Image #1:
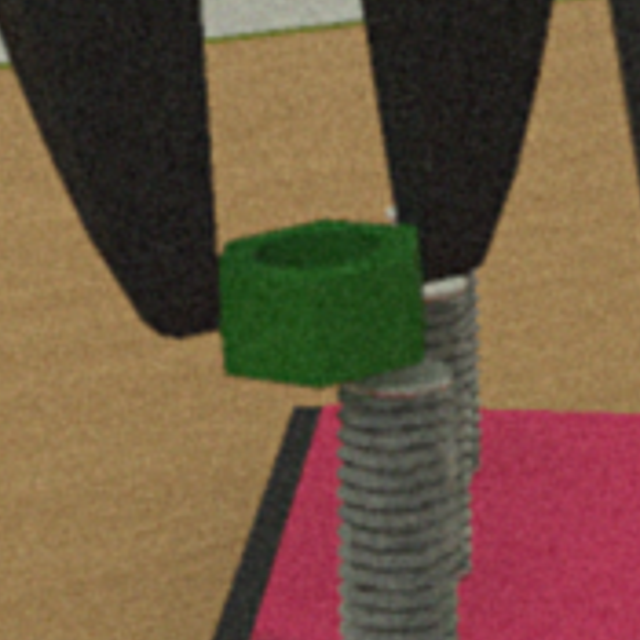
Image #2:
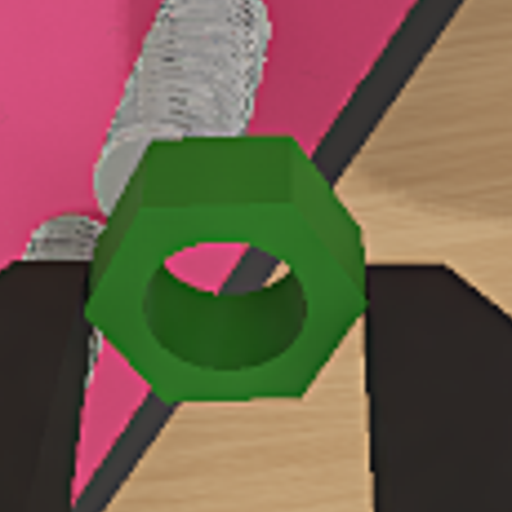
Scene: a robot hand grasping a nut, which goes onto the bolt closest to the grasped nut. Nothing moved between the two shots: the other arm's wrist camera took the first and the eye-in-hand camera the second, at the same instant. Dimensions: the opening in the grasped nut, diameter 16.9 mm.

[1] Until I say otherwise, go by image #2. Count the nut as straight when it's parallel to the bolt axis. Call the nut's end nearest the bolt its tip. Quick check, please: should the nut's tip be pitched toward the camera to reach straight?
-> Yes
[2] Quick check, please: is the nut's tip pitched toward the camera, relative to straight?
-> No
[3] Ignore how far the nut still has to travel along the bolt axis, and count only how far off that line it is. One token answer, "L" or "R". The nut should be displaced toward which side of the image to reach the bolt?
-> L
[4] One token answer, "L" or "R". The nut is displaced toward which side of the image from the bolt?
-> R
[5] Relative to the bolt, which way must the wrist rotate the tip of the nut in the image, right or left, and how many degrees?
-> Right, 6 degrees
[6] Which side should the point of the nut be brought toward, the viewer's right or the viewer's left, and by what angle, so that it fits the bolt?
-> The viewer's right, 6°
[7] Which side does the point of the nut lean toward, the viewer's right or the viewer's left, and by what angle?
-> The viewer's left, 6°
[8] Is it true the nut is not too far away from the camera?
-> No
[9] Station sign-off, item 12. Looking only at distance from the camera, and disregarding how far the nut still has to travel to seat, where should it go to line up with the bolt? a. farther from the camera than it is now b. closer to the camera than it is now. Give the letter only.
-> b
